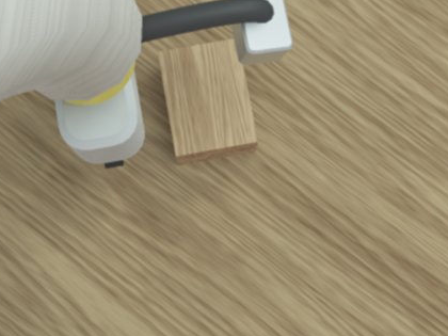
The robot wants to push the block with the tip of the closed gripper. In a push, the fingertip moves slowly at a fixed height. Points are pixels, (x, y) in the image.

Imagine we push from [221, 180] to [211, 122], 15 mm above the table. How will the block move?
It slides along with almost no turn.

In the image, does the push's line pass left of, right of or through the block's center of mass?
Through it

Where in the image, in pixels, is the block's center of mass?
[207, 102]

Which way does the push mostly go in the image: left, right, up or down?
up
